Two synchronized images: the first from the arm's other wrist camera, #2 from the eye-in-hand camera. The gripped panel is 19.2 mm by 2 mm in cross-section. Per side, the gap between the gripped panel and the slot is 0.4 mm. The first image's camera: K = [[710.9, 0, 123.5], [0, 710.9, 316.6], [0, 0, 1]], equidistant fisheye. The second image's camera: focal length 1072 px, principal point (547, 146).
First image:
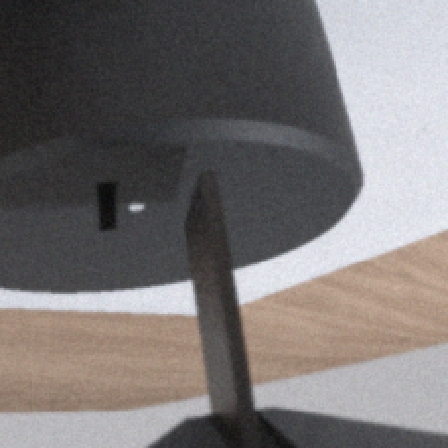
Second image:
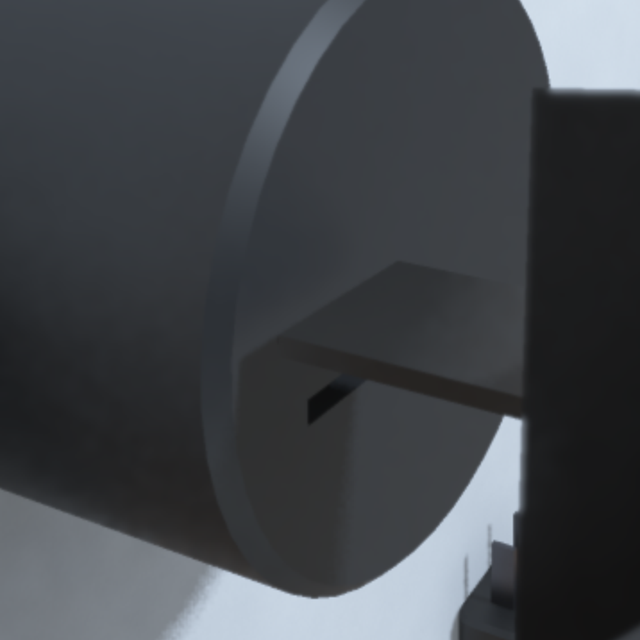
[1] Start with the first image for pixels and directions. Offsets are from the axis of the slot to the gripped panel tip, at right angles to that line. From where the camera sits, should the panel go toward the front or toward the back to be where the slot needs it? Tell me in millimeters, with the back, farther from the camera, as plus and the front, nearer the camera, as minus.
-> +8 mm

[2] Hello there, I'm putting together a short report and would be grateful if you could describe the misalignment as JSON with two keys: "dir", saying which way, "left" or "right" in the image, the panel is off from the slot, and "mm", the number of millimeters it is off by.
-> {"dir": "right", "mm": 13}

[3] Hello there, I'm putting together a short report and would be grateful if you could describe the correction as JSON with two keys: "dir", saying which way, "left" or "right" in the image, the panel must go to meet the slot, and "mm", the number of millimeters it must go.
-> {"dir": "left", "mm": 13}
